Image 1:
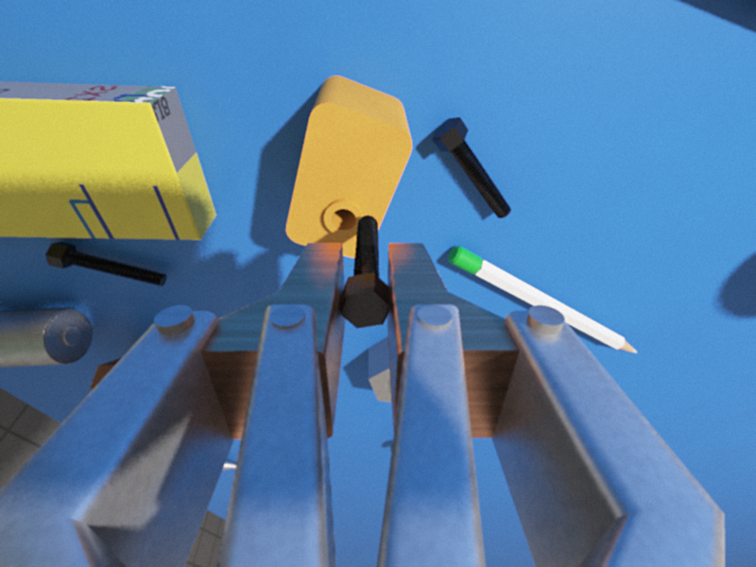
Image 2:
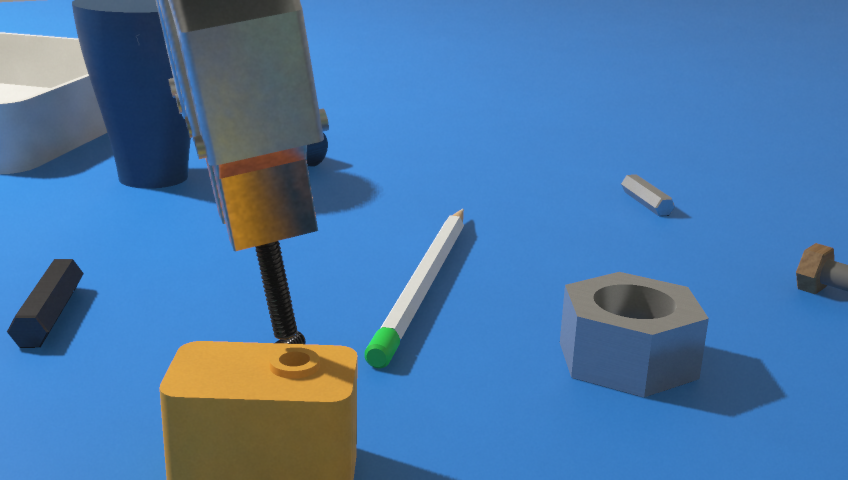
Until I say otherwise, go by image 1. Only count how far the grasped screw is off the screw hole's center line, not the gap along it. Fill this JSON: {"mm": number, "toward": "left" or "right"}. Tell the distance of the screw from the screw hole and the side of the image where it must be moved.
{"mm": 7.1, "toward": "left"}
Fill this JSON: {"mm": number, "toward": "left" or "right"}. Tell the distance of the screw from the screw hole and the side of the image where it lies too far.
{"mm": 7.1, "toward": "right"}
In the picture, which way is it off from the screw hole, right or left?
right
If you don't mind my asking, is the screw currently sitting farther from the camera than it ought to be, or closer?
closer
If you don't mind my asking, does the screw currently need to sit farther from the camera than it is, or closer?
farther
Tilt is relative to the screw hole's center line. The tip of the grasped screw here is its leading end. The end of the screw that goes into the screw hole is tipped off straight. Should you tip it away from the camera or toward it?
toward
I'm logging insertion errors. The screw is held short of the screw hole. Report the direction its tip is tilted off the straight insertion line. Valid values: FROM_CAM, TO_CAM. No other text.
FROM_CAM
